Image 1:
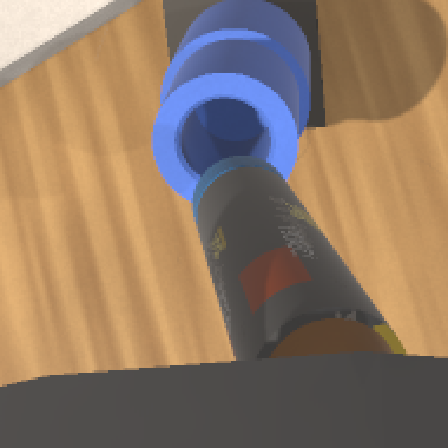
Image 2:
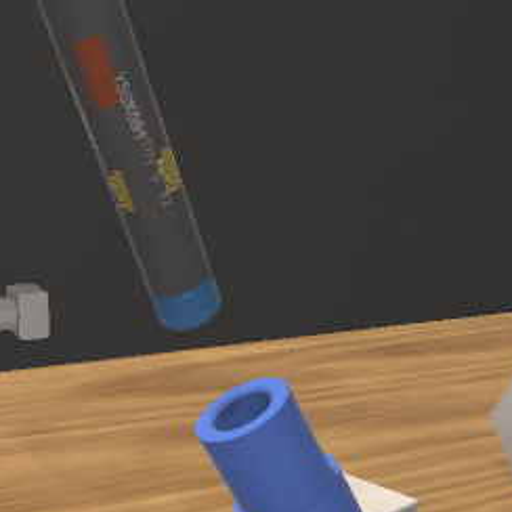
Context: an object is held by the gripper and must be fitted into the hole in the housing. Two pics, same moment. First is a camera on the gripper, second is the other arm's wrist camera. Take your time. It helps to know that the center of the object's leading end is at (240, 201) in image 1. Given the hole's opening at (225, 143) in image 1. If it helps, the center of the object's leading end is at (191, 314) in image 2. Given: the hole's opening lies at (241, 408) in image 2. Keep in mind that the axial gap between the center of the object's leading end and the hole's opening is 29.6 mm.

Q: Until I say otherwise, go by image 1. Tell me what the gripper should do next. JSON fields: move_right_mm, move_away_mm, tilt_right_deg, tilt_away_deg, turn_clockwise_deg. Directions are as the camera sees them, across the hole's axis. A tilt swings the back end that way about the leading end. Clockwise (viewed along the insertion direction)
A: {"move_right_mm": -4.4, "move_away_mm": 1.5, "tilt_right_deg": -8, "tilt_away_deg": 10, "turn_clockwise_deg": 0}
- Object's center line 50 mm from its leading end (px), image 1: (292, 308)
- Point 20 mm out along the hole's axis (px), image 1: (215, 182)
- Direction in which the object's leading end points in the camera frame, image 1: [-0.22, -0.14, 0.97]
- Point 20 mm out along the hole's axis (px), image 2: (204, 343)
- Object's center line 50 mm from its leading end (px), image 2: (115, 99)
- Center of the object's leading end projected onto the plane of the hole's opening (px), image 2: (247, 414)
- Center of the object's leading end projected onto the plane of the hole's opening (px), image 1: (251, 140)
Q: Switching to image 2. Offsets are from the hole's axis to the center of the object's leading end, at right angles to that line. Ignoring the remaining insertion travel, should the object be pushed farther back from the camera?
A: Yes.
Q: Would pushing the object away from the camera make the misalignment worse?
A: No
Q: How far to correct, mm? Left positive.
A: 0.7 mm
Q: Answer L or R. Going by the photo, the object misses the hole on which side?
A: R
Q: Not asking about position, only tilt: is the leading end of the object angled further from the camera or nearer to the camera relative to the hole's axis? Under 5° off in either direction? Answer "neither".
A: Further
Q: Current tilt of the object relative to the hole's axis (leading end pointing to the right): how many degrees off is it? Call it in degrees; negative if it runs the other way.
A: -8.2
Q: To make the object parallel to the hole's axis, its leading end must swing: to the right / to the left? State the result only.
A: Right
